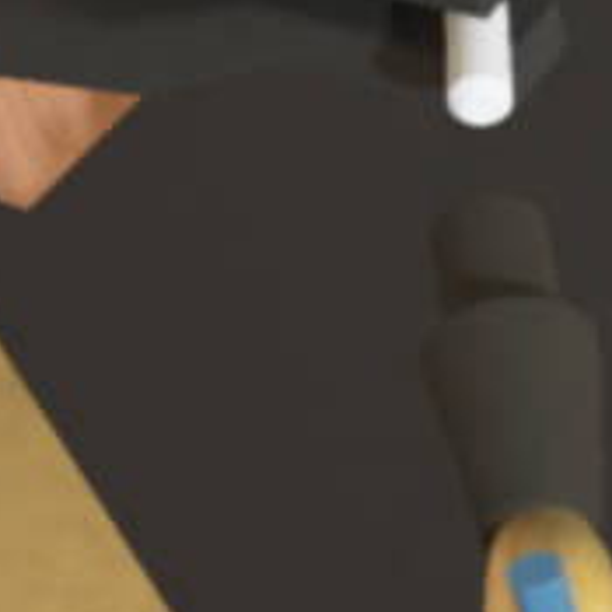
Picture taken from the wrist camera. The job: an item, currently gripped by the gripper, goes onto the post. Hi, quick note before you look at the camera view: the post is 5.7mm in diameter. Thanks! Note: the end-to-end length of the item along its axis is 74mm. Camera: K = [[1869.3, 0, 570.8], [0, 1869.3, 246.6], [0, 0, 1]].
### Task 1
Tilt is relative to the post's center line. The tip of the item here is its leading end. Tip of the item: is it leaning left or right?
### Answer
Left.

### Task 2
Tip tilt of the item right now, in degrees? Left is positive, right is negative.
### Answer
+6°

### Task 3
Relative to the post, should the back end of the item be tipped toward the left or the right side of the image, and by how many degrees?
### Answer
Toward the left side, 6 degrees

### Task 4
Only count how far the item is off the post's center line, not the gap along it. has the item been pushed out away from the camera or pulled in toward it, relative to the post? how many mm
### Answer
pushed out away from the camera, 3.4 mm

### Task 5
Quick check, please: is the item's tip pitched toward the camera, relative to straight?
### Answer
Yes

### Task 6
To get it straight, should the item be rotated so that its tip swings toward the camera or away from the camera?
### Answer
Away from the camera
